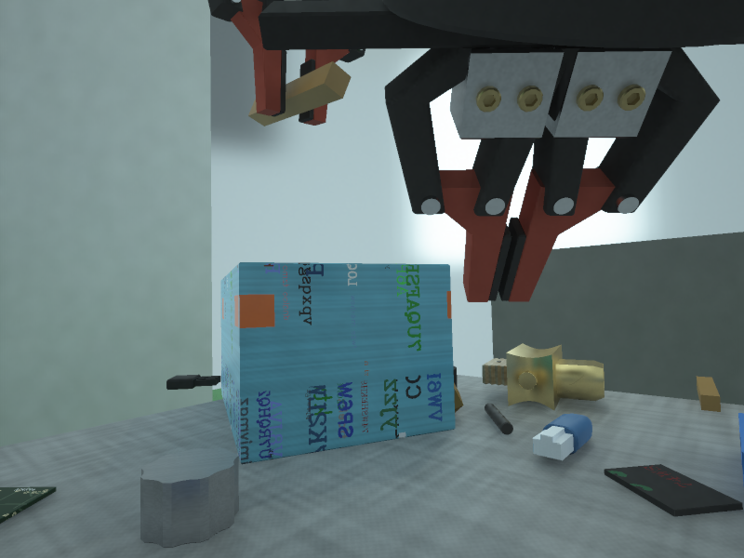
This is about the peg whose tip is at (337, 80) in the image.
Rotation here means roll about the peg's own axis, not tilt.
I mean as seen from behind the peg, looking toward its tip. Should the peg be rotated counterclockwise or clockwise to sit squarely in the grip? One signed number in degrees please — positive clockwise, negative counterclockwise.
22

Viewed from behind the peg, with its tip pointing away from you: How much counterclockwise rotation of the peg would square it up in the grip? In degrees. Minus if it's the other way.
-22

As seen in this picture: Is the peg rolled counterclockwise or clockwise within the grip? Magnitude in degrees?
22° clockwise

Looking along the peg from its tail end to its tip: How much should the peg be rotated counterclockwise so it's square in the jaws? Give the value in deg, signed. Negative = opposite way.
-22
